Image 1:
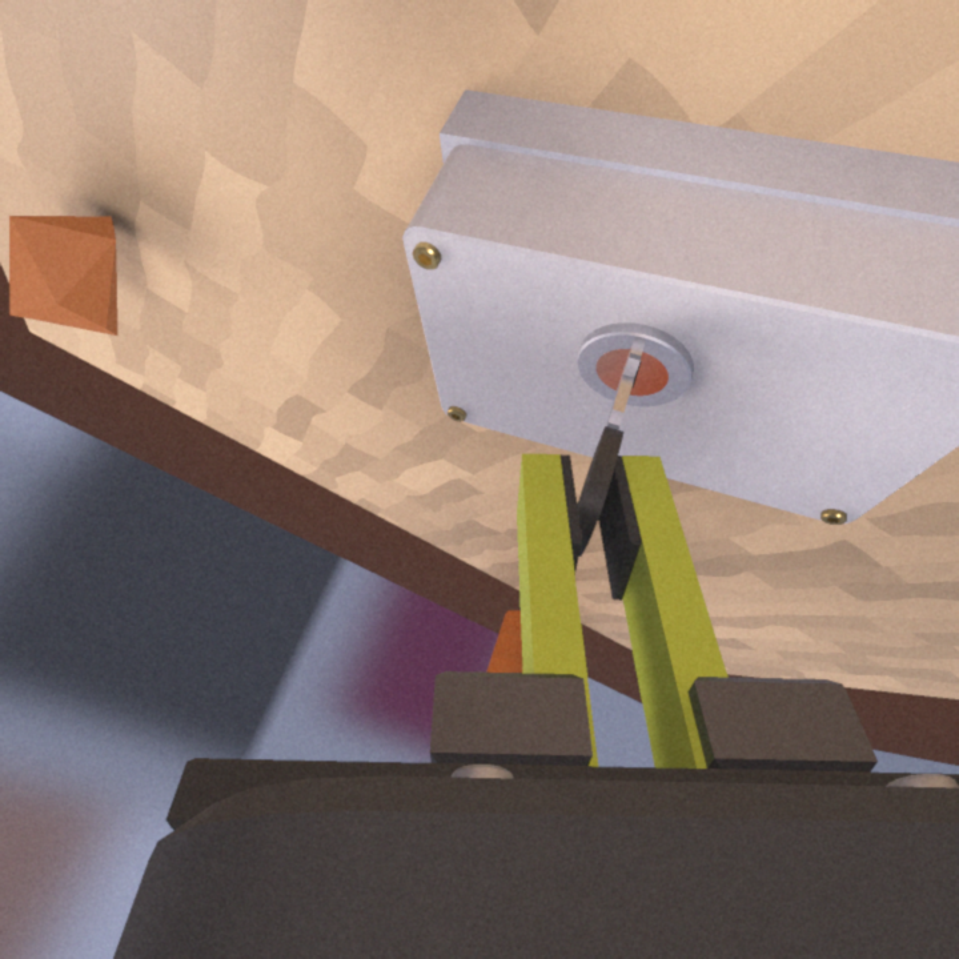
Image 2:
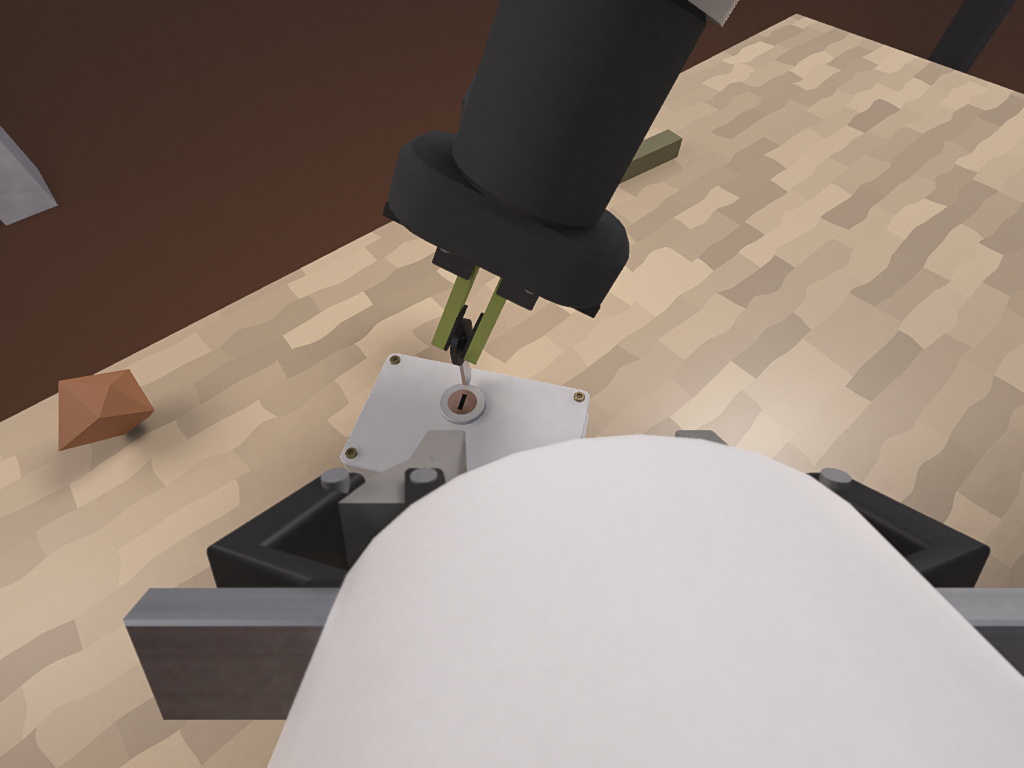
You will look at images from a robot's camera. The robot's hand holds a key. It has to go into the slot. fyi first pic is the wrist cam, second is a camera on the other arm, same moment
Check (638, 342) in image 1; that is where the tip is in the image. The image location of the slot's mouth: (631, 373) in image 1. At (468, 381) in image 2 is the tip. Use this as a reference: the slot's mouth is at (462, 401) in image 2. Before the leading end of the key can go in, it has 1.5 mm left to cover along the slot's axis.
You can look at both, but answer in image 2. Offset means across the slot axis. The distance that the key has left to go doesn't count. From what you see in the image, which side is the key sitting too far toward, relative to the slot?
The right
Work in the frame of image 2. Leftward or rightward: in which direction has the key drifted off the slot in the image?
Rightward
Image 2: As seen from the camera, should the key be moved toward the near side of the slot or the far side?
near
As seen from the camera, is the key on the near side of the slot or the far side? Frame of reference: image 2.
far
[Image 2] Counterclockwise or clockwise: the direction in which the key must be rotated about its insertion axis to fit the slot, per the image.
counterclockwise
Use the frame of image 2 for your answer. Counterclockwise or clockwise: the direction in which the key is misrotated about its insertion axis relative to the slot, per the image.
clockwise
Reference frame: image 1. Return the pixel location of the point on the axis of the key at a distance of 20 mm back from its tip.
(611, 429)
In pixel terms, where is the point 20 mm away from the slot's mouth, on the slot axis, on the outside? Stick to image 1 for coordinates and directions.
(607, 454)
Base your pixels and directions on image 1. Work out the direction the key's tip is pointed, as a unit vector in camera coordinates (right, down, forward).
[0.34, -0.85, 0.39]
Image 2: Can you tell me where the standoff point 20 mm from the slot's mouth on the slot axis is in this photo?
(458, 379)
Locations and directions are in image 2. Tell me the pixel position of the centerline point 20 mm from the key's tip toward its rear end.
(464, 358)
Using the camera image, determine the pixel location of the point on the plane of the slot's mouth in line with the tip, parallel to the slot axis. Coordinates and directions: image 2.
(468, 383)
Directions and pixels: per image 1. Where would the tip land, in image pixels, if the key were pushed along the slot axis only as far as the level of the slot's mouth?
(640, 336)
